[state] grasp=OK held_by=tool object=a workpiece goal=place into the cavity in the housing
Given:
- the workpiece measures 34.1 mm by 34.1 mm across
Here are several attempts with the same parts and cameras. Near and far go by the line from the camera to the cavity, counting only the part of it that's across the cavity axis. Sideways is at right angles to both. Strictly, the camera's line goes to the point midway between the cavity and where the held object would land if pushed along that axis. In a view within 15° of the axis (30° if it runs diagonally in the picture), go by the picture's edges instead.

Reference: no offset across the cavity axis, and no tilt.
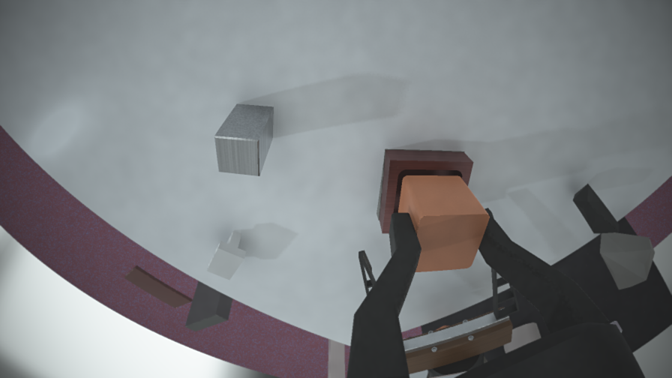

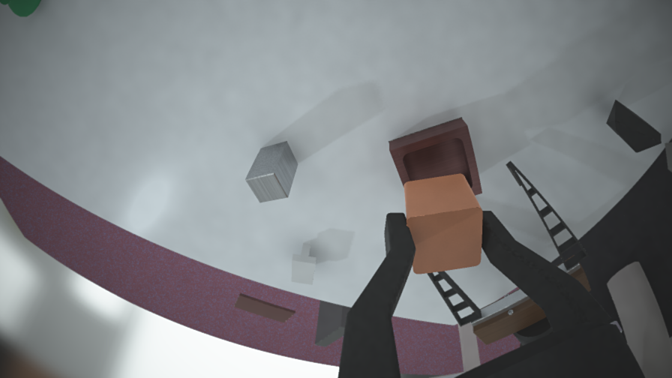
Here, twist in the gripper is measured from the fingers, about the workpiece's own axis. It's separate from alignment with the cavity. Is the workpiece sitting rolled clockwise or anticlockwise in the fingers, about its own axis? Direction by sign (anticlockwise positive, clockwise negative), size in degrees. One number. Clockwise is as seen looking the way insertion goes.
15
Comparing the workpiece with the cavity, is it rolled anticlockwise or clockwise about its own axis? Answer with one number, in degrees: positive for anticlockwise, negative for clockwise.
-10
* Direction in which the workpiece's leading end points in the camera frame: [0.18, -0.44, 0.88]

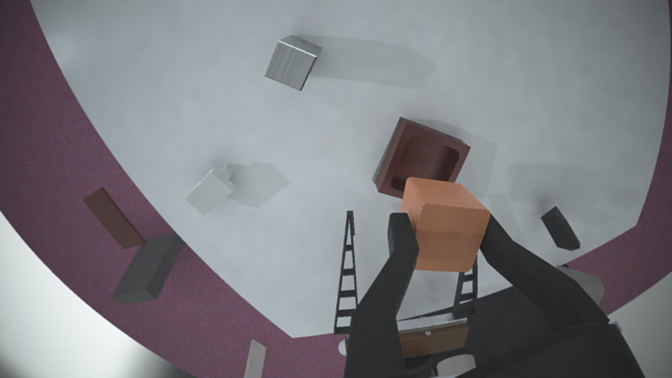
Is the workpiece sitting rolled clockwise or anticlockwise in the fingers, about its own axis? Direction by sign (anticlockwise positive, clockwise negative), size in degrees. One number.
-6
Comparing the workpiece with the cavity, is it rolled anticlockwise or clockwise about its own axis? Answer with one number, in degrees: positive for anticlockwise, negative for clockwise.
11
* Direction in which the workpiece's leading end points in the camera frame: [0.05, -0.35, 0.94]

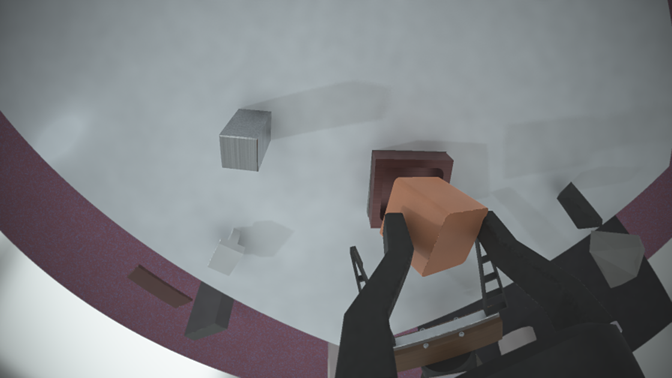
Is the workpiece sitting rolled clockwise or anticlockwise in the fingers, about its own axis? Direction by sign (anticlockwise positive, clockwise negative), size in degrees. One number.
-12
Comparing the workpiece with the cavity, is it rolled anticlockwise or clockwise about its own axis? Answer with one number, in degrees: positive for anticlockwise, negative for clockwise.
-11
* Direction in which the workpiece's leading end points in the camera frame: [-0.43, -0.44, 0.79]

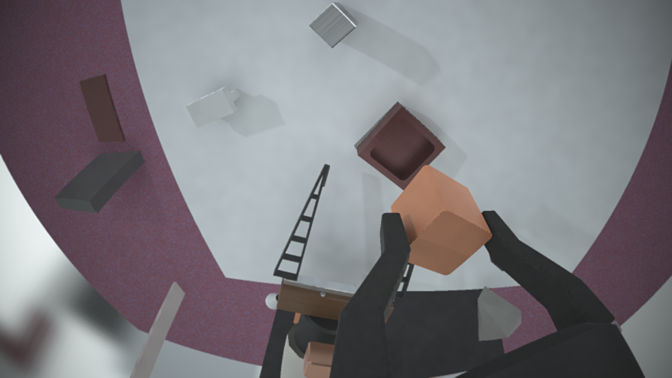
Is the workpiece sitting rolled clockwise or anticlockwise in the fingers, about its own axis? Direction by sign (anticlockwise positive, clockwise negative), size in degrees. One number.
-28
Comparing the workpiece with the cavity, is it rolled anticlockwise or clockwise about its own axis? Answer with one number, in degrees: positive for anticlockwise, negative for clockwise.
10
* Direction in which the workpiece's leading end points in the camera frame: [0.04, -0.59, 0.81]

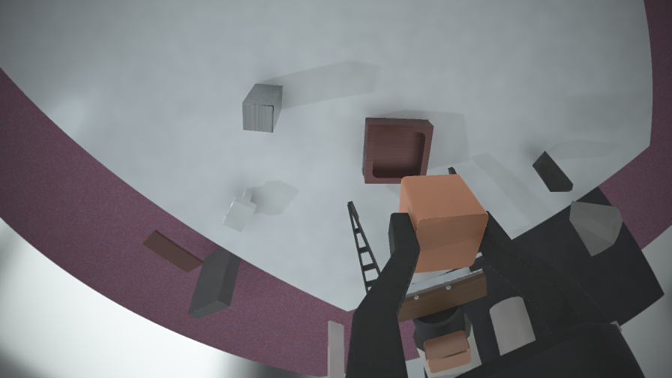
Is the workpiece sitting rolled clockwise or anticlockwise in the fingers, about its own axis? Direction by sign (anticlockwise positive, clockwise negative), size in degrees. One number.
3
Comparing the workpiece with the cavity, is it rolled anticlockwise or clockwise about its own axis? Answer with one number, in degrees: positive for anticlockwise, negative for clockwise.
3
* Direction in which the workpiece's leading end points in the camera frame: [0.00, -0.52, 0.85]

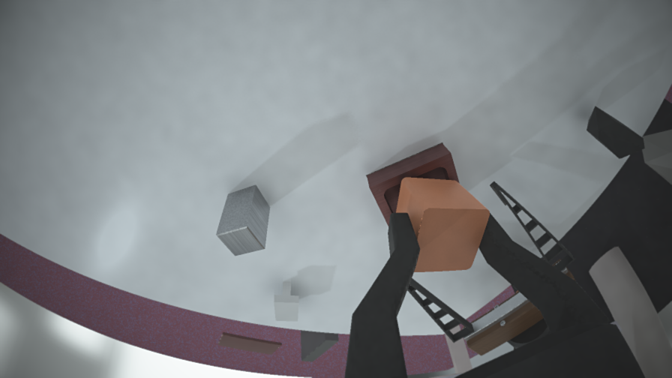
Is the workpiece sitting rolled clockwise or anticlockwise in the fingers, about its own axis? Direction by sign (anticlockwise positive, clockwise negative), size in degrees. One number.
-4
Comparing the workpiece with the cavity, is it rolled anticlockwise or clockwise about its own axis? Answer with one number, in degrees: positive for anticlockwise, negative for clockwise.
-31
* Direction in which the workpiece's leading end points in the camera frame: [-0.05, -0.39, 0.92]

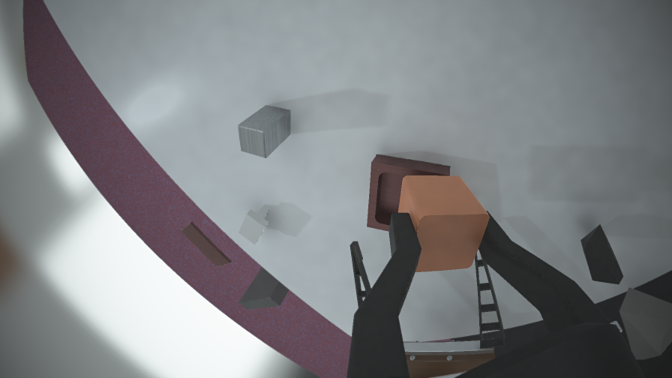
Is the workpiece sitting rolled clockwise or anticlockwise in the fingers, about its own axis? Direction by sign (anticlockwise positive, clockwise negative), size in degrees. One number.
0
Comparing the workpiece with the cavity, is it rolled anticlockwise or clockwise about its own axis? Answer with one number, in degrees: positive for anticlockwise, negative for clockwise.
0
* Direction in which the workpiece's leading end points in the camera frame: [0.00, -0.50, 0.87]
